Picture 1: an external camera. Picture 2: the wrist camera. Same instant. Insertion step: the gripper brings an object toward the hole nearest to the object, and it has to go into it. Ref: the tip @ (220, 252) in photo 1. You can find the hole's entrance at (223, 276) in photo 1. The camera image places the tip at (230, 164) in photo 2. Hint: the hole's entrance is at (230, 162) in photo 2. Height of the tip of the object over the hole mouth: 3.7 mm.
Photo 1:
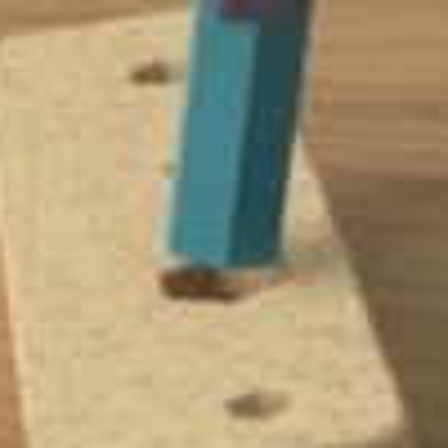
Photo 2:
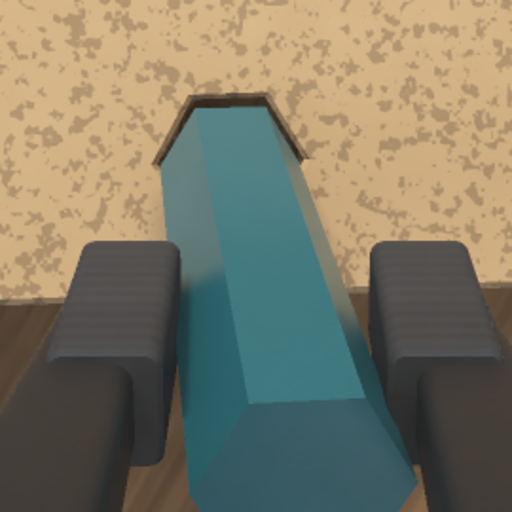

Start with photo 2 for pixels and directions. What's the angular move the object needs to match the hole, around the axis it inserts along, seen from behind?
2 degrees counterclockwise
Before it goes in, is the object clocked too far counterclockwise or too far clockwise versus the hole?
clockwise
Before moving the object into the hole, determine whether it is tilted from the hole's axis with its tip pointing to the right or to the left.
Left
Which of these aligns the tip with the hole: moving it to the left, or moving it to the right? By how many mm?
0.0 mm
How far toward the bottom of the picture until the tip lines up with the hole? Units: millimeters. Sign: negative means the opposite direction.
0.0
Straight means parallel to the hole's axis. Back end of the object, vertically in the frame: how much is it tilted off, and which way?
15°, down
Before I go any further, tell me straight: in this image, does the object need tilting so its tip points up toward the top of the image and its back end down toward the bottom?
No
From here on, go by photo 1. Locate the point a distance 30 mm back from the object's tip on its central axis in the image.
(247, 47)
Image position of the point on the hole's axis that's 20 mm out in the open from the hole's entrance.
(205, 145)
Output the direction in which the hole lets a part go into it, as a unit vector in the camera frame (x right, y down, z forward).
[0.16, 0.94, 0.30]
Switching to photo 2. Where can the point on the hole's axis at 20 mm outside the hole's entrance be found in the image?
(225, 180)
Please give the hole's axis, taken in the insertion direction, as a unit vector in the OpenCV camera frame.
[-0.01, -0.02, 1.00]
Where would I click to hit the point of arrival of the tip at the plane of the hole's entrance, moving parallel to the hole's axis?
(230, 162)
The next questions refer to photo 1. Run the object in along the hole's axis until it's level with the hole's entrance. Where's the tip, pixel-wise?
(223, 276)
